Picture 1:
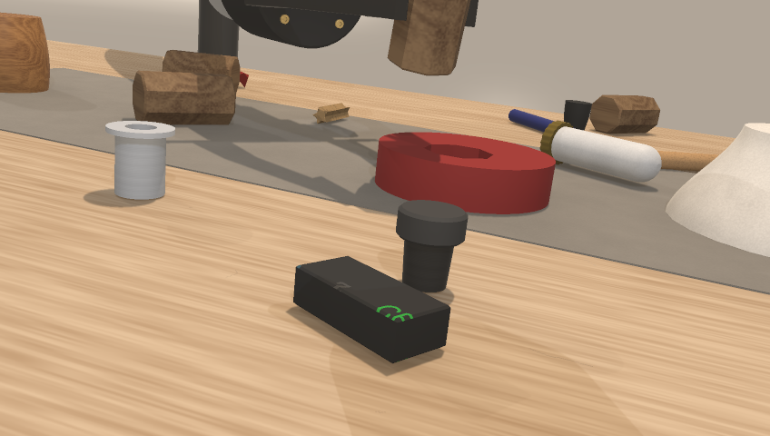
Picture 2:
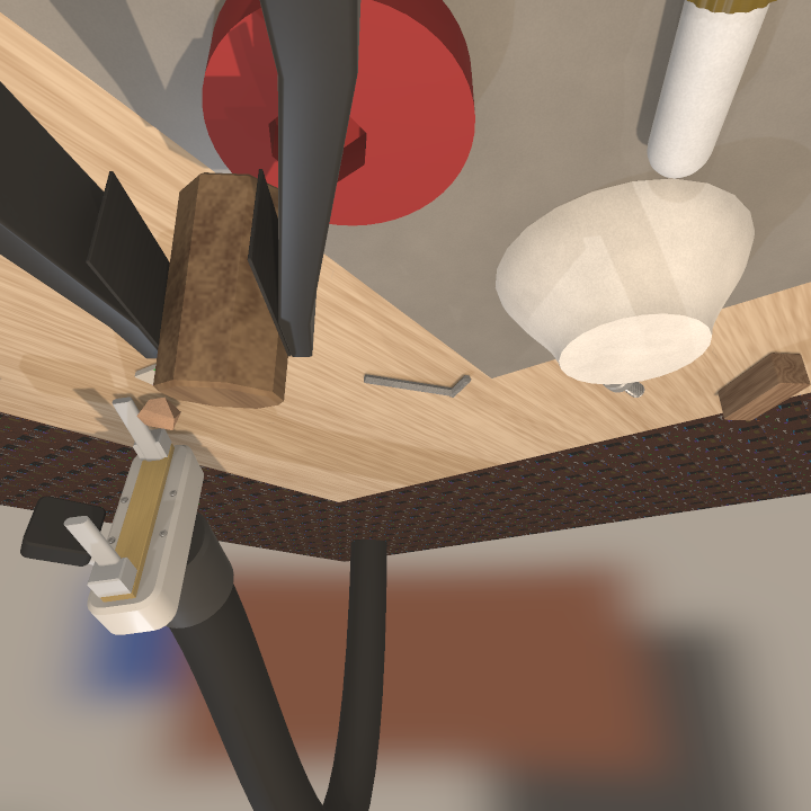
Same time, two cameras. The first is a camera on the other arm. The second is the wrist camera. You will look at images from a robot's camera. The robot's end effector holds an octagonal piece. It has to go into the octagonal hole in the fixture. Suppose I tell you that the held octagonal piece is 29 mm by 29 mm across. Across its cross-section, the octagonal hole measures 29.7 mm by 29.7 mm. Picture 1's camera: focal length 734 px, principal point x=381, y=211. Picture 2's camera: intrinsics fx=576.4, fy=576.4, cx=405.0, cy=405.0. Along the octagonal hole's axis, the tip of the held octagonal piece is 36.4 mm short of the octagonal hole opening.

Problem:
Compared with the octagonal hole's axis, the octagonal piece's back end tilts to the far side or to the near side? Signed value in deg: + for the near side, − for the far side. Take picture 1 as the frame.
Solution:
13
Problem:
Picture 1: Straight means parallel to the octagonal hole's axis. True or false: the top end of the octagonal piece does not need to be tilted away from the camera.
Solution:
False
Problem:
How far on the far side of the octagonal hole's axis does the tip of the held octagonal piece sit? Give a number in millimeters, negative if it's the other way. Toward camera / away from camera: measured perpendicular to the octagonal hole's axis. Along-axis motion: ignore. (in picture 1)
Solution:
2
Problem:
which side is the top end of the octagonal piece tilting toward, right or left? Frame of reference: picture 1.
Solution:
right
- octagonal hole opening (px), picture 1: x=458, y=151
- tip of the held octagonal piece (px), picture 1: x=421, y=64
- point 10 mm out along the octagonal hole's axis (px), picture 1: x=461, y=129
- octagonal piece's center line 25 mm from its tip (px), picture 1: x=432, y=8
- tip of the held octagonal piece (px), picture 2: x=242, y=202
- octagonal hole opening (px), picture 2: x=318, y=145
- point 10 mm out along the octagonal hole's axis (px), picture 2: x=316, y=168
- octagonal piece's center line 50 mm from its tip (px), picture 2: x=221, y=385
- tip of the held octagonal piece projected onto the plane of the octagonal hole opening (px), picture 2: x=256, y=105
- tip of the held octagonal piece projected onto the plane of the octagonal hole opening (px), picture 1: x=412, y=145
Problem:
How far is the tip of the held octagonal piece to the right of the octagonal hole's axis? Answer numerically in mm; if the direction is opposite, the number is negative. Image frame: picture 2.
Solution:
-19
